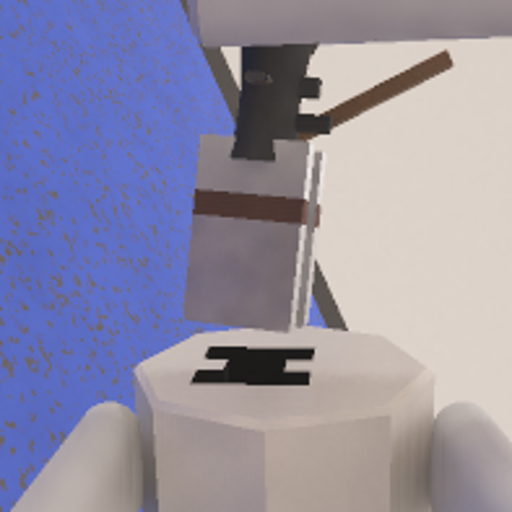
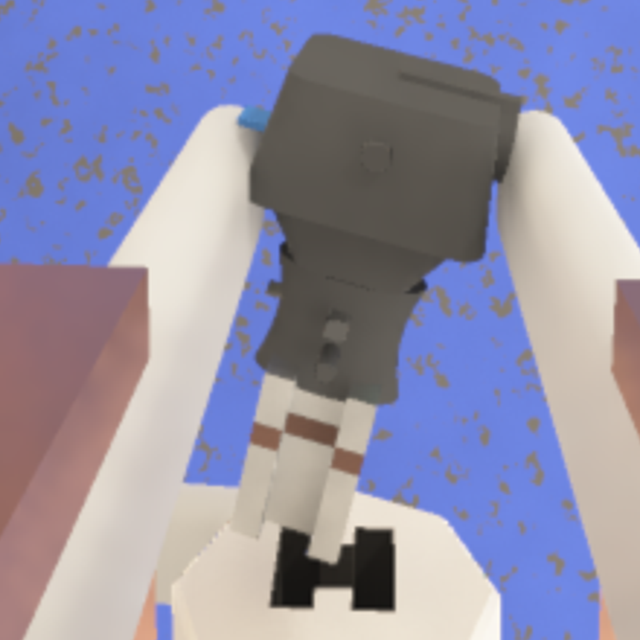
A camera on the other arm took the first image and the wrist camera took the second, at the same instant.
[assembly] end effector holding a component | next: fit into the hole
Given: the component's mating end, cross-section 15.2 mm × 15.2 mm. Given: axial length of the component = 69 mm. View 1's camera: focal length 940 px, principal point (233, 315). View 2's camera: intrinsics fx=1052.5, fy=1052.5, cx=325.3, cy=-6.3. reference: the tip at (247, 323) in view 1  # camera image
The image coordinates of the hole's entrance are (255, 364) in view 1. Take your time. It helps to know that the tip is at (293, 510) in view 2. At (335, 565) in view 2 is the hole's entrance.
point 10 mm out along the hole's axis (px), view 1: (253, 302)
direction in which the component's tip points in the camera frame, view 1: [-0.10, 0.99, 0.08]
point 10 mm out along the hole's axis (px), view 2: (334, 502)
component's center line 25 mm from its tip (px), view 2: (329, 362)
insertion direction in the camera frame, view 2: [0.01, 0.99, 0.16]
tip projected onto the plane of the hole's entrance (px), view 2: (294, 563)
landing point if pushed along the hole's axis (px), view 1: (249, 378)

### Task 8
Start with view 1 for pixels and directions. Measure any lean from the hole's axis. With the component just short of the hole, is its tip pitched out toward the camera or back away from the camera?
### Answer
Out toward the camera

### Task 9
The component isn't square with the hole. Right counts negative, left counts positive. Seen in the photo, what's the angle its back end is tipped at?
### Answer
-7°

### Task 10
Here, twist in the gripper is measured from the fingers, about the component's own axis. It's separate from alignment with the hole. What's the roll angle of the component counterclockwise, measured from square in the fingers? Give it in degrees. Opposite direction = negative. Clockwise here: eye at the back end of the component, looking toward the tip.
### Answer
-7

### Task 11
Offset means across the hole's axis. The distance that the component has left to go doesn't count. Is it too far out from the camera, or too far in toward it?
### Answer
Too far in toward the camera, 5.9 mm.

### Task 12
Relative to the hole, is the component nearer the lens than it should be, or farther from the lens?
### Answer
Nearer

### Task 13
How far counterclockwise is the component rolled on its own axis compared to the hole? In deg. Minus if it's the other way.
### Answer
-6

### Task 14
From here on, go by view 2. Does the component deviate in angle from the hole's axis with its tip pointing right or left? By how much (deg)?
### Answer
12° left

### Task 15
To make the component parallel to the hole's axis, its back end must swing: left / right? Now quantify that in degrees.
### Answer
12° left
